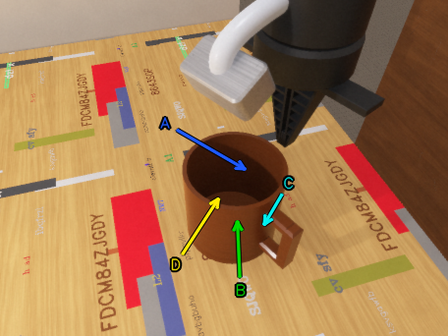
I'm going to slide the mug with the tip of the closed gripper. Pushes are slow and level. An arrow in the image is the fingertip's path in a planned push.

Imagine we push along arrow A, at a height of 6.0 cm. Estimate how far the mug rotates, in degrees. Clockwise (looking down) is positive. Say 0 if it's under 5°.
19
